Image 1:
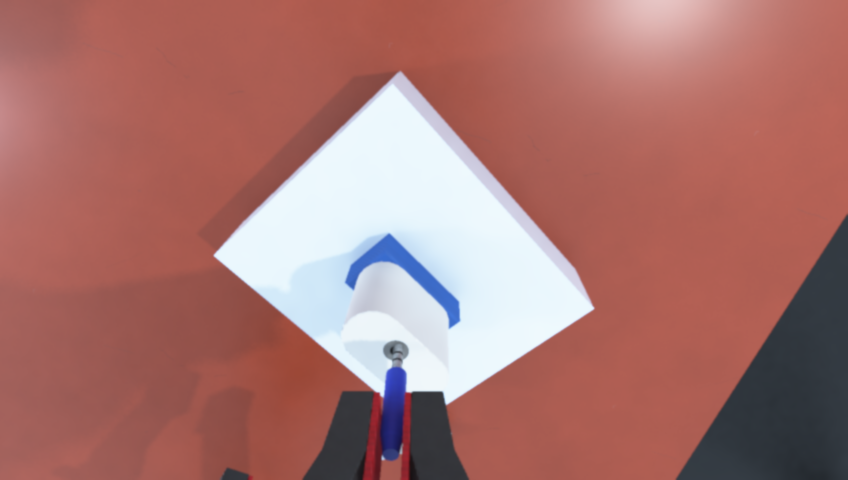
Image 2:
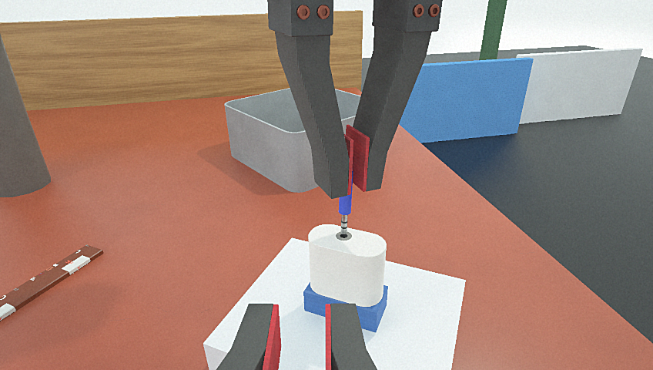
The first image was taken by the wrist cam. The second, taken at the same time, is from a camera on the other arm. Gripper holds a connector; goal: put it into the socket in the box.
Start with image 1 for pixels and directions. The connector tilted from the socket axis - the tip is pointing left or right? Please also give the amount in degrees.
Left, 2 degrees
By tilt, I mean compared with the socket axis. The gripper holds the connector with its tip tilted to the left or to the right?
The tip is tilted to the left.
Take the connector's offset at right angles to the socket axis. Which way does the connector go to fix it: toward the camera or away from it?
Away from the camera, 2 mm.
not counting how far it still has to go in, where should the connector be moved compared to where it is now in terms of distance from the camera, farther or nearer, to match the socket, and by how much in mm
farther, 2 mm
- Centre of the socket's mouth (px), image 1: (396, 350)
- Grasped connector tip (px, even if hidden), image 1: (398, 347)
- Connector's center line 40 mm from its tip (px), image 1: (391, 441)
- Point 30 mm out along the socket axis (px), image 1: (387, 417)
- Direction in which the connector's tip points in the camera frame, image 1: [0.00, -0.44, 0.90]
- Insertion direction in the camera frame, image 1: [0.04, -0.44, 0.90]
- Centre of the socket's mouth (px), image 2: (343, 235)
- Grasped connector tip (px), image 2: (343, 233)
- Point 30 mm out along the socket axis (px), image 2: (344, 187)
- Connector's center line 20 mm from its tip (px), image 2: (345, 202)
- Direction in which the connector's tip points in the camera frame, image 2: [-0.02, 0.89, 0.46]
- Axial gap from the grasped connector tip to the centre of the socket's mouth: 0 mm
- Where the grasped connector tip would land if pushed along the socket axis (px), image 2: (343, 233)
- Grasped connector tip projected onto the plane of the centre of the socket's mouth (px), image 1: (398, 346)
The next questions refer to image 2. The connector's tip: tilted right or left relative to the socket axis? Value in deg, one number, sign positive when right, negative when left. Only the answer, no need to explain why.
-2
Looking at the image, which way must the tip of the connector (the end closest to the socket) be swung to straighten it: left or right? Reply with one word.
right
